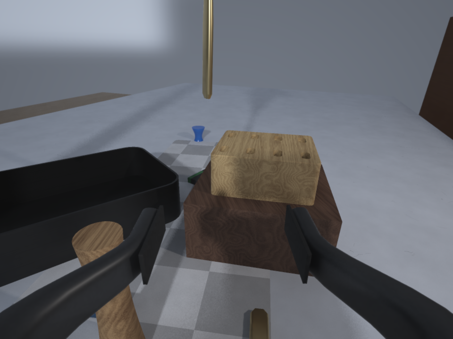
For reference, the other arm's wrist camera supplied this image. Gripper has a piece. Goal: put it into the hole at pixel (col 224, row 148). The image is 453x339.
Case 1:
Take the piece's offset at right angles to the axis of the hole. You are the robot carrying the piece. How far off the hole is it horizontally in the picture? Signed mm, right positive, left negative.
-15.6 mm

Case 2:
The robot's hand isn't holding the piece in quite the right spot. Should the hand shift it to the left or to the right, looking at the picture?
It should shift it to the right.

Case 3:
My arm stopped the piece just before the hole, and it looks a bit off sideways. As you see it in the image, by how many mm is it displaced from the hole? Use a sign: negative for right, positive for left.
+15.6 mm
